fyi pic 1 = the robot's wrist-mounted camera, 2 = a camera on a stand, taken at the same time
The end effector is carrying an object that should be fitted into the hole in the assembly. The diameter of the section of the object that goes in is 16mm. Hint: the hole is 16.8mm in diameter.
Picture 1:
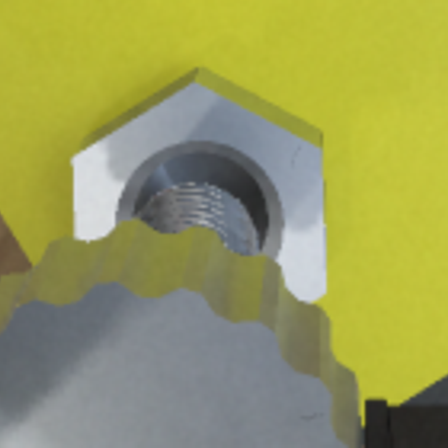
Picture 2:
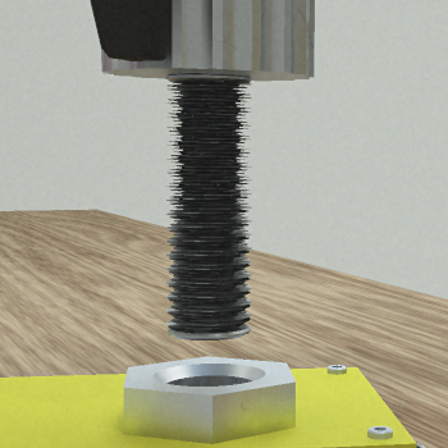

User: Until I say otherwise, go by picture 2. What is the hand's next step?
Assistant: It's lined up and straight, so slide it straight in.
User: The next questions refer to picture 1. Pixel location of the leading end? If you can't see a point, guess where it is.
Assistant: (193, 247)
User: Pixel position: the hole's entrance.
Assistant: (199, 225)
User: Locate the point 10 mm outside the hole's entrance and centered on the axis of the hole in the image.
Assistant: (192, 254)
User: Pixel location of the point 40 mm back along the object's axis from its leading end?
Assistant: (156, 396)
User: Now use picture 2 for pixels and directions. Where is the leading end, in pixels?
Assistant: (209, 333)
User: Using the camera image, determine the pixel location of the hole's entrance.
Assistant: (209, 374)
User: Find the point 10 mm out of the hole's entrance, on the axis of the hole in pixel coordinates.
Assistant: (209, 321)
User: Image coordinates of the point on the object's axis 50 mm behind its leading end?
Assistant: (209, 64)
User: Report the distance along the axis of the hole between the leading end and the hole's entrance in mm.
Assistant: 7.7 mm
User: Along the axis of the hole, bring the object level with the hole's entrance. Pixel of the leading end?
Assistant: (209, 374)
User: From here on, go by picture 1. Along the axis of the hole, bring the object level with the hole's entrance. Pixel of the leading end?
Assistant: (198, 225)
